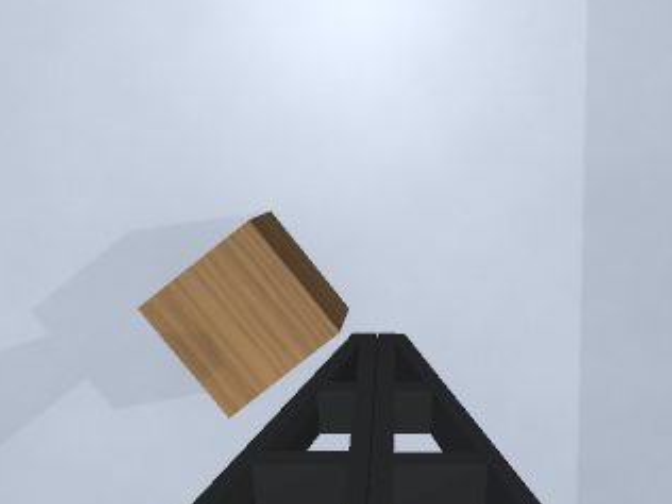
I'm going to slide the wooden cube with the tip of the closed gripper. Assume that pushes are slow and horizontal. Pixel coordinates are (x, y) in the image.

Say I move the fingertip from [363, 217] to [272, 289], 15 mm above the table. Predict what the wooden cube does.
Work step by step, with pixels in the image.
In the image, it goes mostly left.
The center of mass is at [251, 308].
The push's line passes through the center of mass.
Pushing left, through the center of mass, slides it with almost no turn.
Answer: It slides along with almost no turn.
